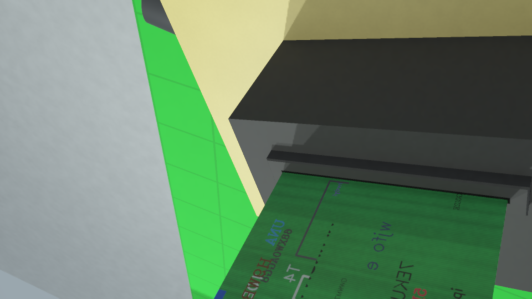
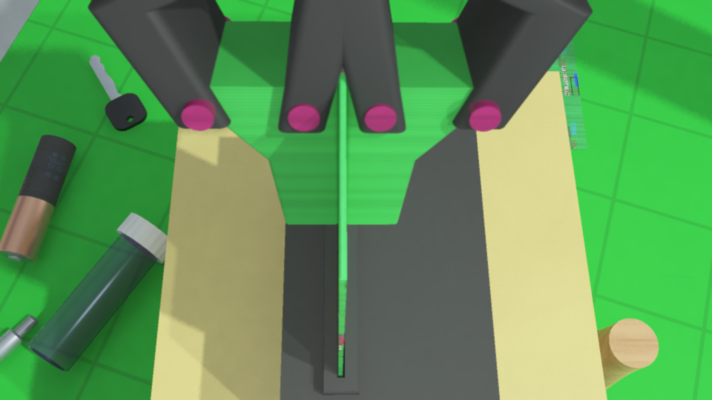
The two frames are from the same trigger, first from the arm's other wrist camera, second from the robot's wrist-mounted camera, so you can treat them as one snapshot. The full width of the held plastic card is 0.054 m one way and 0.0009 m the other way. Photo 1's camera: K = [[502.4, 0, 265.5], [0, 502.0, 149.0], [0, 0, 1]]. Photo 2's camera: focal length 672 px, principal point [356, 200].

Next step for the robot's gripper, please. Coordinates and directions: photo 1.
It's lined up and straight, so guide it straight in.
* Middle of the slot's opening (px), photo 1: [383, 185]
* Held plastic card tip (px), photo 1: [383, 185]
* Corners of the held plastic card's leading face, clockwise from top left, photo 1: [287, 172], [500, 198], [500, 201], [288, 174]
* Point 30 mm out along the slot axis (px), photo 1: [344, 292]
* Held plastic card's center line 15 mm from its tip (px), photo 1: [365, 234]
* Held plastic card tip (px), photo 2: [340, 267]
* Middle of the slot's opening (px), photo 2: [340, 267]
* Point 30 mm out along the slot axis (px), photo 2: [341, 228]
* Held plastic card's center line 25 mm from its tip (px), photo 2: [340, 235]
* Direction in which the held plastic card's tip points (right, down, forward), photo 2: [-0.03, 0.38, 0.92]
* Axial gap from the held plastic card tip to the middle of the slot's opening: 0.02 cm
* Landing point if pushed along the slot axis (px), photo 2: [340, 268]
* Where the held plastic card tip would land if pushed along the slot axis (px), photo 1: [383, 184]
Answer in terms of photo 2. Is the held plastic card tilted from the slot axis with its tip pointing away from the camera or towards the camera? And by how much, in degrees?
0°
